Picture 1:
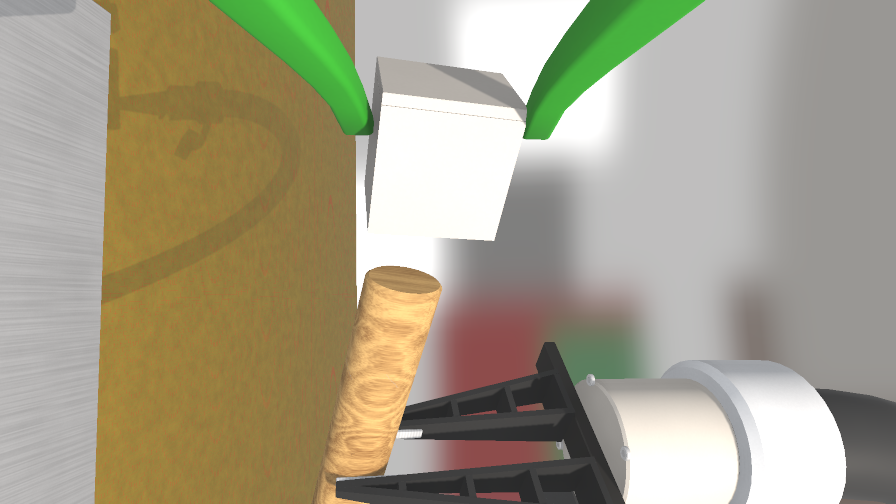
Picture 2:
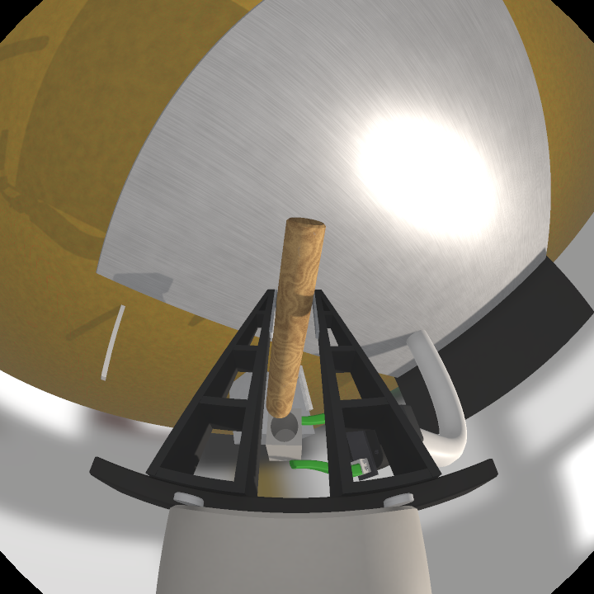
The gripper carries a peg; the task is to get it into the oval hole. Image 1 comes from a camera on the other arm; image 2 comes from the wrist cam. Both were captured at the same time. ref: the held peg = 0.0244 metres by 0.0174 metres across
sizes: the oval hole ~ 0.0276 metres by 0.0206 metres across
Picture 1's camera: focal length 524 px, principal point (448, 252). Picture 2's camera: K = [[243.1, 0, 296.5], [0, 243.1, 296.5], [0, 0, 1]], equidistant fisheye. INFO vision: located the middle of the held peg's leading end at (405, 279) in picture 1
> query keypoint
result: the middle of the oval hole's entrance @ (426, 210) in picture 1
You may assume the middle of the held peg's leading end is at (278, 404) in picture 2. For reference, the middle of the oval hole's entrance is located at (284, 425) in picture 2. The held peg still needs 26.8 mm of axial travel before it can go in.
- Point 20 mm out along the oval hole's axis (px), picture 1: (416, 267)
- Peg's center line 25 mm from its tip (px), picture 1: (387, 343)
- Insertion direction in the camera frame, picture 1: [0.18, -0.81, -0.56]
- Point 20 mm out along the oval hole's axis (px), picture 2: (283, 412)
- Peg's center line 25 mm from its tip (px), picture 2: (282, 379)
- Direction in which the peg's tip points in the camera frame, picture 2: [-0.14, 0.90, 0.42]
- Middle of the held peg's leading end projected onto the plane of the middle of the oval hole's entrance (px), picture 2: (280, 423)
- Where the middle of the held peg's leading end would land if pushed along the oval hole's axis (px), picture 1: (417, 204)
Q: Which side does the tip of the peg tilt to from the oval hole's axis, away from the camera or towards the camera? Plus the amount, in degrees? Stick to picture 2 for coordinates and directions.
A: 5.9° towards
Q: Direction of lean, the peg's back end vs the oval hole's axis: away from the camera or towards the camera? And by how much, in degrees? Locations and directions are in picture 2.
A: 5.9° away
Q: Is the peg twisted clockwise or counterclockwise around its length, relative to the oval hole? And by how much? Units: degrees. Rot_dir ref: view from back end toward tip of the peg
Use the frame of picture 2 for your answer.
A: 1.2° clockwise
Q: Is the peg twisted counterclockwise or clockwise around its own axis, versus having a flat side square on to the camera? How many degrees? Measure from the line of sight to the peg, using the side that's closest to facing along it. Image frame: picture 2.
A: 2.8° counterclockwise
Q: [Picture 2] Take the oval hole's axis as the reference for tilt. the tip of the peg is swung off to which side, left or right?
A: left
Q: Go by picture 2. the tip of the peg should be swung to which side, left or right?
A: right
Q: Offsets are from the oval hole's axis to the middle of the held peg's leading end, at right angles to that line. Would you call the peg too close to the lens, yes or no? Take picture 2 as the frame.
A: No
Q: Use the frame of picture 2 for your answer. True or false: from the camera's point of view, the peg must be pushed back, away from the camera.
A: False
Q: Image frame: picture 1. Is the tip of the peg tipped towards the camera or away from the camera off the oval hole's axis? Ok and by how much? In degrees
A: 8.6° away
